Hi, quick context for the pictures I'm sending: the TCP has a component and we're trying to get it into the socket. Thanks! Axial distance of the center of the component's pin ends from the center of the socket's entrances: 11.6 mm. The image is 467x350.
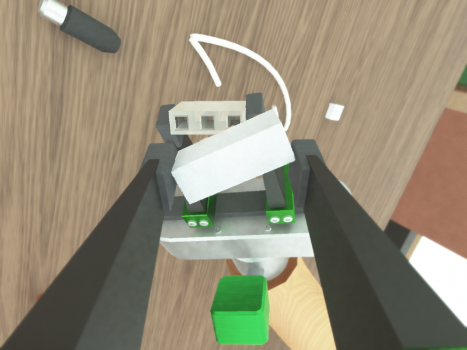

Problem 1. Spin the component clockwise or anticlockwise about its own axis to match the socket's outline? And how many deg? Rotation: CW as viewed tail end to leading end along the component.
23° clockwise

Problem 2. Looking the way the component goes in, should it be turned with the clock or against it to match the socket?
With it

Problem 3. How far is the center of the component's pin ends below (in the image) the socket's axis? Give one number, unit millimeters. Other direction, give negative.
0.3

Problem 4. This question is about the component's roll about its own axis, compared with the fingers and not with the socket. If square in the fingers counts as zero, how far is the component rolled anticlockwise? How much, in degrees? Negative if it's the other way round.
23

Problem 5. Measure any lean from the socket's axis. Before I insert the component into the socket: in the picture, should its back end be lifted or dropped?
Lifted

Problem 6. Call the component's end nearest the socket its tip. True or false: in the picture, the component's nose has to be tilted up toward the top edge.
False

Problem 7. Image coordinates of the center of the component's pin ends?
[231, 130]

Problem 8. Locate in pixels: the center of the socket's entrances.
[207, 122]

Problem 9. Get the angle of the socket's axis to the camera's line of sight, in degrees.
16

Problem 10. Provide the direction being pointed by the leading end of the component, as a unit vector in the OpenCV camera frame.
[-0.01, -0.43, 0.91]

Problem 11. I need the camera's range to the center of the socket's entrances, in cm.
14.4 cm

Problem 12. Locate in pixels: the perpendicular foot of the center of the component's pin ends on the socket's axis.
[203, 129]

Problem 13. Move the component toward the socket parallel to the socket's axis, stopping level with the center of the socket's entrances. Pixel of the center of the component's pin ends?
[233, 123]
